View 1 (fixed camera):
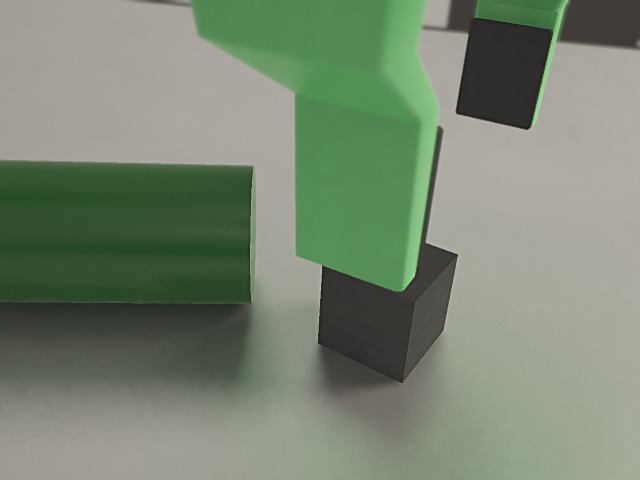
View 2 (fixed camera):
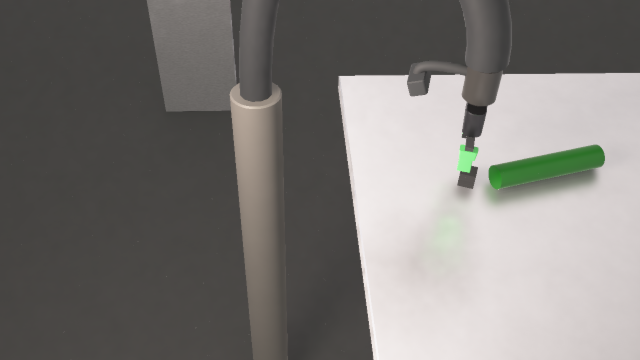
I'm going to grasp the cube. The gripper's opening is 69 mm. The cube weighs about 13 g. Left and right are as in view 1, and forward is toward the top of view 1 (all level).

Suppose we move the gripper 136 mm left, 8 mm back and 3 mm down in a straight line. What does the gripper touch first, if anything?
Nothing
